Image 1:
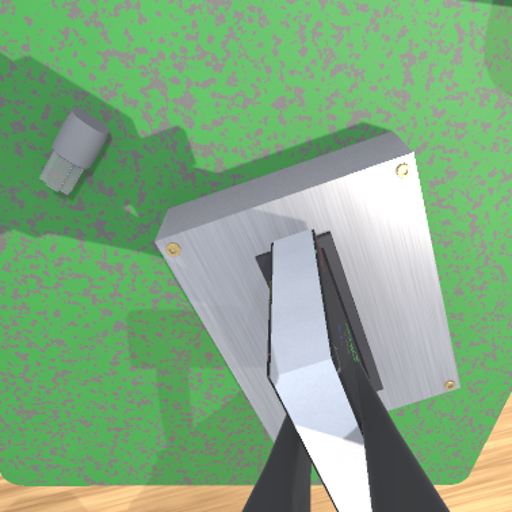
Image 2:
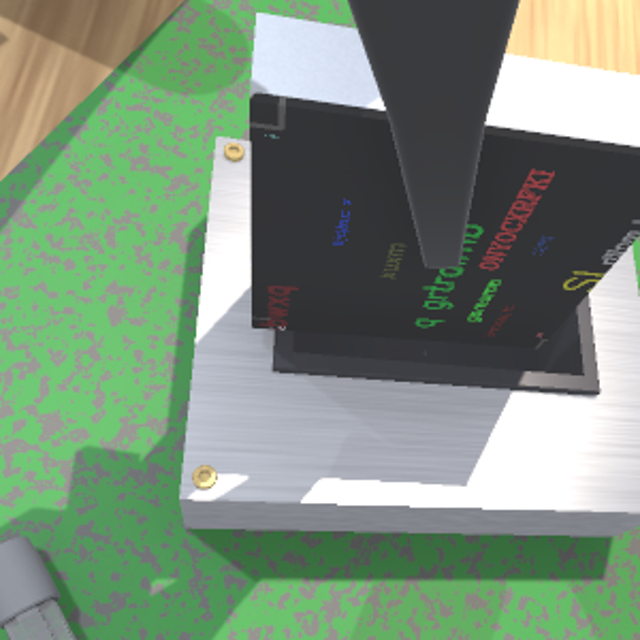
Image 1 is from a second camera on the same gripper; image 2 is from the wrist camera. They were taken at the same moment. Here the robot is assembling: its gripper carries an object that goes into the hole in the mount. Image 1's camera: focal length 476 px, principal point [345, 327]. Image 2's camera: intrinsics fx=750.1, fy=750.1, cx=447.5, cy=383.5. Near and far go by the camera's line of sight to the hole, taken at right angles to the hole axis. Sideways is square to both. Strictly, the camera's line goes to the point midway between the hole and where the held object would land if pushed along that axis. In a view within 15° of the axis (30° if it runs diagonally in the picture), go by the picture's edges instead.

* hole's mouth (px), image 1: [327, 332]
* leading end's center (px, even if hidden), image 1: [322, 313]
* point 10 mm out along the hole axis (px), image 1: [329, 344]
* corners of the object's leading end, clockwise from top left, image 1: [273, 242], [311, 229], [363, 372], [331, 381]
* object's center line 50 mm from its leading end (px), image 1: [333, 384]
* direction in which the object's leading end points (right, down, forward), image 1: [-0.12, -0.55, 0.83]
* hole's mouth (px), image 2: [444, 327]
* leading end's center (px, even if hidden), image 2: [401, 310]
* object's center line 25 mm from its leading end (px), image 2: [419, 266]
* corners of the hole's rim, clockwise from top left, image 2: [296, 274], [576, 305], [584, 376], [292, 352]
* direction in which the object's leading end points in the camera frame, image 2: [-0.23, 0.35, 0.91]
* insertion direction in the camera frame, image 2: [-0.27, 0.37, 0.89]
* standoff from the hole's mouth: 4 mm
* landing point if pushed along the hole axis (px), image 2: [398, 317]
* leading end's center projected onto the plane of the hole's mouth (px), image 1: [321, 308]
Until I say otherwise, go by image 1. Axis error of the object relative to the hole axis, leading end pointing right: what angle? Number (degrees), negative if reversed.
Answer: +1
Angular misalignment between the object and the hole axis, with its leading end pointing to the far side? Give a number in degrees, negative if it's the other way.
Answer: +2
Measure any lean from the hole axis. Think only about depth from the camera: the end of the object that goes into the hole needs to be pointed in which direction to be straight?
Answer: Toward the camera
